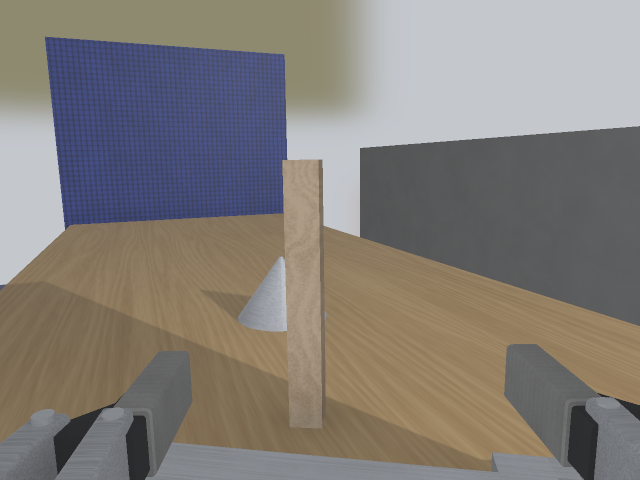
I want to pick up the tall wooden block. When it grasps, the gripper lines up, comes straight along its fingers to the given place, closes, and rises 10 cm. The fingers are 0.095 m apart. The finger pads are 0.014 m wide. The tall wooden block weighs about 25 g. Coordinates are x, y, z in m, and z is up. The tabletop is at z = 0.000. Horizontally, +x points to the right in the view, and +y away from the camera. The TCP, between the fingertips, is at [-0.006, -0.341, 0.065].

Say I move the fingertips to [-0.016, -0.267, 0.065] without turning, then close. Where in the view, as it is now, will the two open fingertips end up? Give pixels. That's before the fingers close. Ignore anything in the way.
[213, 303] and [420, 299]

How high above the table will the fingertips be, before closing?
0.065 m

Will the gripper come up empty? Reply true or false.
true

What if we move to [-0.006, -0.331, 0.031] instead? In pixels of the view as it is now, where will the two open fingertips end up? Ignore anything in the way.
[204, 458] and [488, 452]

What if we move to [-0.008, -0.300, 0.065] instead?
[214, 329] and [458, 325]
